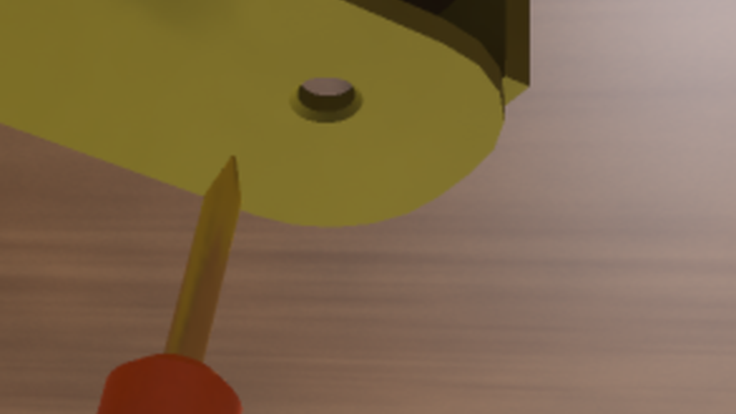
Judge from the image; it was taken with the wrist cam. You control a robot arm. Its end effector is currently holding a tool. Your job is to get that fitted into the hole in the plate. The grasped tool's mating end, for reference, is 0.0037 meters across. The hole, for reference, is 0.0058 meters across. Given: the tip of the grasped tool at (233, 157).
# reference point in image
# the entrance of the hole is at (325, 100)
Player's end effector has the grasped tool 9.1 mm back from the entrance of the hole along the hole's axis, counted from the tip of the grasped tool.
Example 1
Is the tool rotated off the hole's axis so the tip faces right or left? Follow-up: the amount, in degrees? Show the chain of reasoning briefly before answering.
Tip at (233, 157)
20 mm back along its center line: (192, 320)
If it were straight, that would be at (214, 339)
The difference has a component of 21.8 px left
At about 10.95 px/mm, that's 21.8 / 10.95 = 2.0 mm
Its back end leans asin(2.0 / 20) = 6° that way, so its tip points right
Answer: 6 degrees right

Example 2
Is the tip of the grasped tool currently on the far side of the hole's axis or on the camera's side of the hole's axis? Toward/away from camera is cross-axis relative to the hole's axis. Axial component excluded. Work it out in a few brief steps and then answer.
Tip at (233, 157), hole at (325, 100)
Gap along the axis ≈ 9.1 mm
Pushed straight in, it lands at (241, 81)
Its miss has a component of 14.4 px towards the camera
Scale that way ≈ 6.33 px/mm
Offset = 14.4 / 6.33 = 2.3 mm
Answer: Camera's side

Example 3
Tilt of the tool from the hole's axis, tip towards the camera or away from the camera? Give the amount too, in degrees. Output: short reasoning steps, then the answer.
If it were straight, the tool would be seen about 55° from end-on
It's seen about 47° from end-on
Its back end leans 55 - 47 = 8° towards the camera, so its tip points away from the camera
Answer: 8 degrees away

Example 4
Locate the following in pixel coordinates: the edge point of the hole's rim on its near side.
(328, 82)

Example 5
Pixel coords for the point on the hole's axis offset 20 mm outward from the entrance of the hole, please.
(312, 273)
